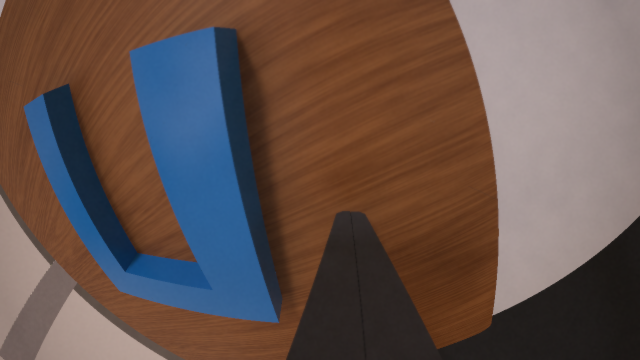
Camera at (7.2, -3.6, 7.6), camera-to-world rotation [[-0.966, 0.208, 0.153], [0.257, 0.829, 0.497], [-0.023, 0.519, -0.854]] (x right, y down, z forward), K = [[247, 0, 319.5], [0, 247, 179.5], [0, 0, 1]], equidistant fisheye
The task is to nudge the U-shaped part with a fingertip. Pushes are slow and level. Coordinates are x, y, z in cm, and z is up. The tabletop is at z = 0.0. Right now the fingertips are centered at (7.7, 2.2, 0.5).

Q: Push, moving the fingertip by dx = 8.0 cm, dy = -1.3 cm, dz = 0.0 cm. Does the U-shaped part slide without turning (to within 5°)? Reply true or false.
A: true
